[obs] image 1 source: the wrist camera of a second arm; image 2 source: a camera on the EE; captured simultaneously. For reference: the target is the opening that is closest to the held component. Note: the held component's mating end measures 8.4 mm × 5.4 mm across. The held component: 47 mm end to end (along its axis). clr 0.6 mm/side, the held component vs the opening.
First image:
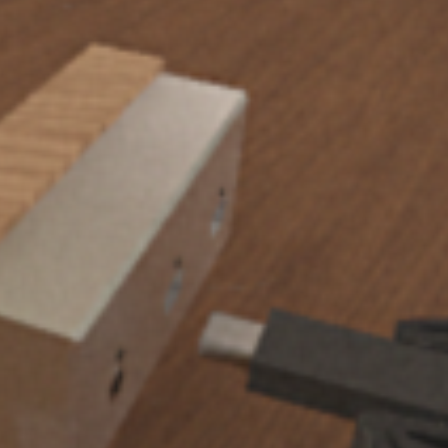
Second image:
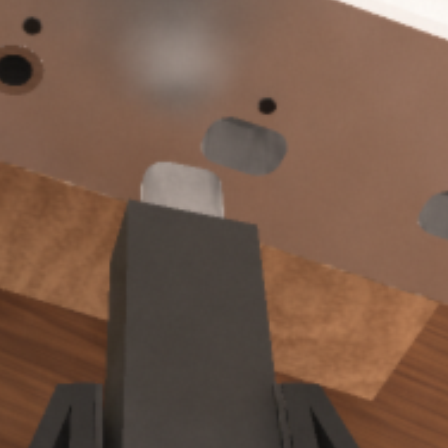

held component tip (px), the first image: (207, 333)
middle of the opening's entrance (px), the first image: (174, 290)
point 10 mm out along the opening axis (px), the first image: (226, 305)
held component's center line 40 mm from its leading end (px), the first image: (430, 395)
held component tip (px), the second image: (180, 184)
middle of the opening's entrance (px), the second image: (244, 146)
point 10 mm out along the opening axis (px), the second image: (250, 202)
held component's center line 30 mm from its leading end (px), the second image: (188, 399)
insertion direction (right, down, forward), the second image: [0.02, -0.51, 0.86]
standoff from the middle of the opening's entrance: 8.8 mm
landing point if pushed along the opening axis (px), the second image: (179, 136)
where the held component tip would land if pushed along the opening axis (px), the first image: (159, 320)
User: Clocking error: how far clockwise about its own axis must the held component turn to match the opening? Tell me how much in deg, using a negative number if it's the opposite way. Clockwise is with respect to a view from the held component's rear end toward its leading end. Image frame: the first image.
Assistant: 8
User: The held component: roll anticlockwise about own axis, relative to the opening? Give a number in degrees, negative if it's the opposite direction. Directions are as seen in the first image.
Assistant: 8
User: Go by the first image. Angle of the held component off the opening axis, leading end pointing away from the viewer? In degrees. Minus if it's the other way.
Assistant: 0
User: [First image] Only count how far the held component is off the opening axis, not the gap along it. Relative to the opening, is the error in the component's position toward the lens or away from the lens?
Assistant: Toward the lens
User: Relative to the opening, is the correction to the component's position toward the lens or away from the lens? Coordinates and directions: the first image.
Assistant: Away from the lens
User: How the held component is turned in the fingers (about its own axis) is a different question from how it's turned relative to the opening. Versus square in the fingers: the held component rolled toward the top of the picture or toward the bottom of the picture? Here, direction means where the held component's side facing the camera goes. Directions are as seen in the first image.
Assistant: up
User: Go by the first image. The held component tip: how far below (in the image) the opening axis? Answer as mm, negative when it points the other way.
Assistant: 5.7
